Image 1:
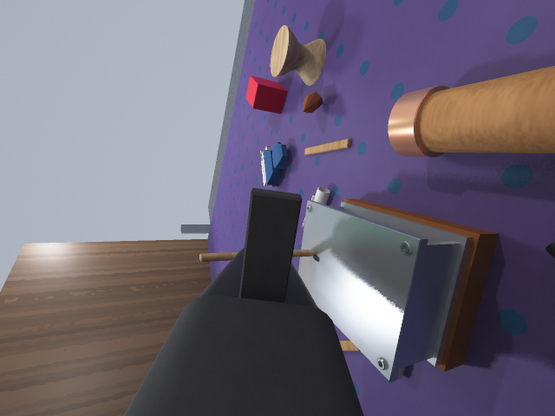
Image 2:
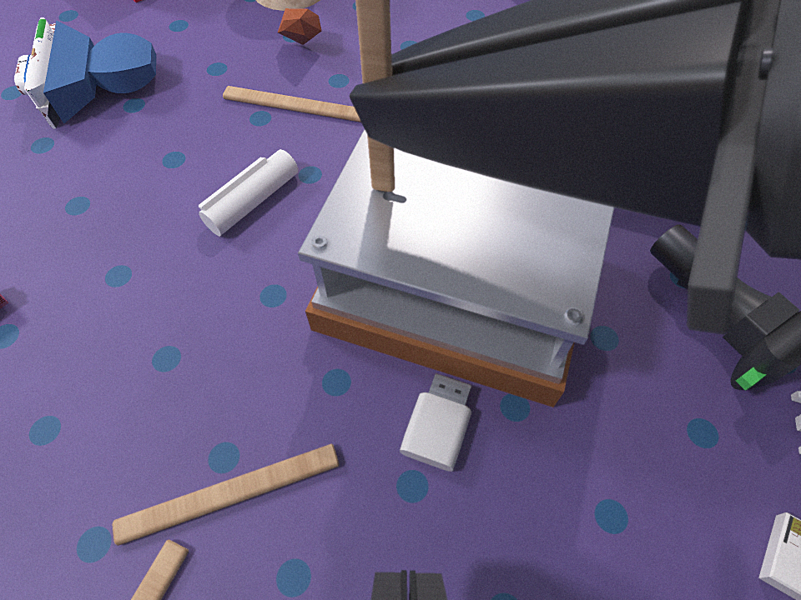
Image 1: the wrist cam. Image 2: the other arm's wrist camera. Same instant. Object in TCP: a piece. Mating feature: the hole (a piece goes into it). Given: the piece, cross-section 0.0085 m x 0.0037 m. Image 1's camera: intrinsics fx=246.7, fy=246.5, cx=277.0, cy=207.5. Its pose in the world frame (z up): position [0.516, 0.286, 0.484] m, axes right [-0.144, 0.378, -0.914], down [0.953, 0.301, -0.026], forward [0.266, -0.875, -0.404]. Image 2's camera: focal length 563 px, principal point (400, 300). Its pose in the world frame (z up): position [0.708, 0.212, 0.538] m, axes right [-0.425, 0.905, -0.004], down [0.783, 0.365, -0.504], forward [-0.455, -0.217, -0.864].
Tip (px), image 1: (311, 252)
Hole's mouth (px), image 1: (316, 257)
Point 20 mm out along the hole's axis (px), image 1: (290, 259)
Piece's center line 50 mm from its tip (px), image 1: (244, 255)
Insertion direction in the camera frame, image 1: [0.91, 0.03, 0.40]
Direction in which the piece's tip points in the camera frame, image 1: [0.92, 0.03, 0.39]
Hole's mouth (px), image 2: (394, 197)
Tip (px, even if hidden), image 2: (383, 187)
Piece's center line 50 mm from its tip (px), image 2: (376, 62)
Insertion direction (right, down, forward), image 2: [0.00, 0.50, 0.86]
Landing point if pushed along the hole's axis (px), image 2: (383, 190)
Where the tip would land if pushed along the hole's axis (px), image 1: (312, 252)

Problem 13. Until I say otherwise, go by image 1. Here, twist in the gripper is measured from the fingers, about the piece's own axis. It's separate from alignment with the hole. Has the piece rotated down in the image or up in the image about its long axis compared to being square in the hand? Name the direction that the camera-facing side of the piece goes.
Up

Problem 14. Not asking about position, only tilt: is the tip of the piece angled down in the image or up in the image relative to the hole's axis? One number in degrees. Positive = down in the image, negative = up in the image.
0

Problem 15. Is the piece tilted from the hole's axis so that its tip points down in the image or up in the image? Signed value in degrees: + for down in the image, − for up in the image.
0

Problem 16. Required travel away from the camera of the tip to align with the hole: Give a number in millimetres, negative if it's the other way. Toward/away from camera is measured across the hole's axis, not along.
-3.7

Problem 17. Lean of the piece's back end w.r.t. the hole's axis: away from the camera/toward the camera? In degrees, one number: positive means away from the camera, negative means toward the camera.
1

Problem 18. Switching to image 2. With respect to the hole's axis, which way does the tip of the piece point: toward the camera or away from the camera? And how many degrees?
0 deg
